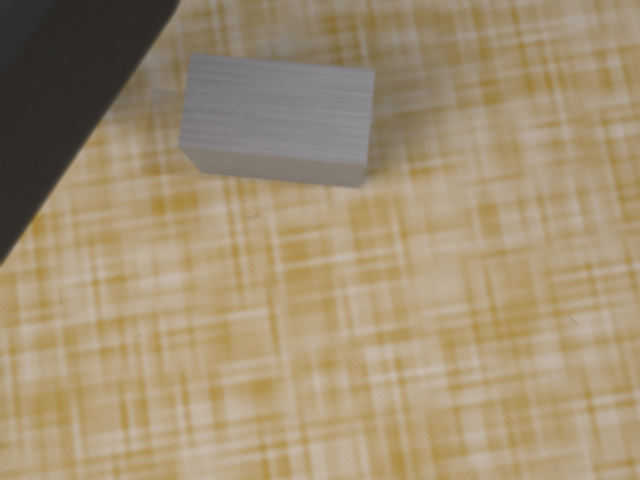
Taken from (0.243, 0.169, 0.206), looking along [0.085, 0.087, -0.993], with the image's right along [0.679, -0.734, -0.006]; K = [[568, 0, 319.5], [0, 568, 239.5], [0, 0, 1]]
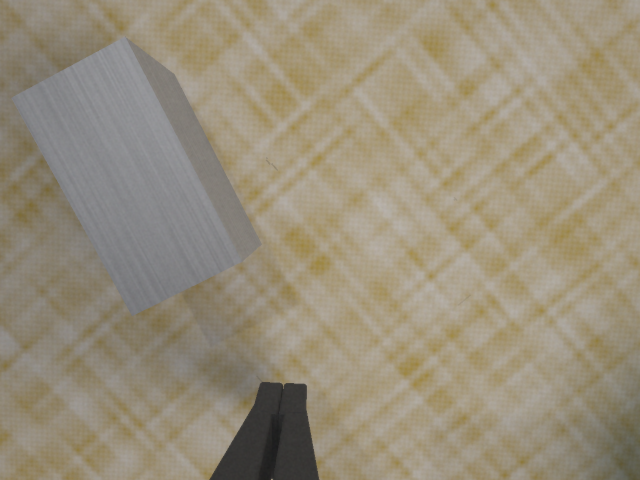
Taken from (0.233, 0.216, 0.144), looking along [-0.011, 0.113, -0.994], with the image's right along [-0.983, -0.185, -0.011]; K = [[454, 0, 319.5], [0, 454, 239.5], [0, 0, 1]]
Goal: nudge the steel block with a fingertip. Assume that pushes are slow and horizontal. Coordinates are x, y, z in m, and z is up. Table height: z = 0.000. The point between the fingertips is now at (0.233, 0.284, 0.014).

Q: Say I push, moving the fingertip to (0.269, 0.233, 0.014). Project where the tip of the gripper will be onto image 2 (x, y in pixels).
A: (189, 226)

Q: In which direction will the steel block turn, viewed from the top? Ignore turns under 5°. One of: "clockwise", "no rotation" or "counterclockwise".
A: no rotation

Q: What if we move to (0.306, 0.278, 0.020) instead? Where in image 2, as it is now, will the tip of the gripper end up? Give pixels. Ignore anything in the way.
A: (31, 357)

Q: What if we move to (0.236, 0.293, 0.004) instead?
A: (271, 421)
